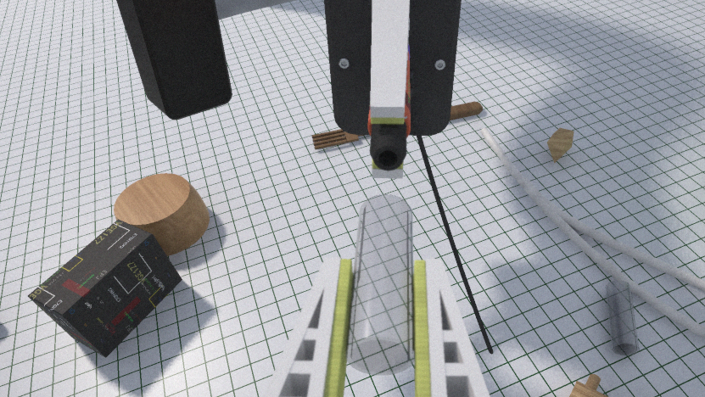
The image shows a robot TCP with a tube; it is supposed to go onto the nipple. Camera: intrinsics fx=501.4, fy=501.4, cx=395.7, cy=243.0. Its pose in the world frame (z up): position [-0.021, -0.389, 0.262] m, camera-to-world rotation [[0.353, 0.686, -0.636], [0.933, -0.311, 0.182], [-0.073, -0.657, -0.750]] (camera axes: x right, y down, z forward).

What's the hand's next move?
It's lined up and straight, so push it straight on.
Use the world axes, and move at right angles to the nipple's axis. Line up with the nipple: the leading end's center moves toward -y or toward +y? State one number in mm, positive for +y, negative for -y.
0
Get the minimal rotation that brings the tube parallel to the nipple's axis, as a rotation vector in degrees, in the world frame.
[0, 0, 0]
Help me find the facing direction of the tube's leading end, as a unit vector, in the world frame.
[-0.93, 0.36, -0.08]
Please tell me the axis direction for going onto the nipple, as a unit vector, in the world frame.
[-0.93, 0.36, -0.08]
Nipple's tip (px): (388, 158)
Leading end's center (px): (385, 214)
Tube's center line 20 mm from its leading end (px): (383, 271)
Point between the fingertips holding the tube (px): (383, 273)
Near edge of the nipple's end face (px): (388, 146)
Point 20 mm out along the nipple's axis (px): (386, 202)
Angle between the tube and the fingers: 0°
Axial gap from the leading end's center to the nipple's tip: 25 mm
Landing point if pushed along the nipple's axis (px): (388, 158)
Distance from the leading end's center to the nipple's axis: 0 mm
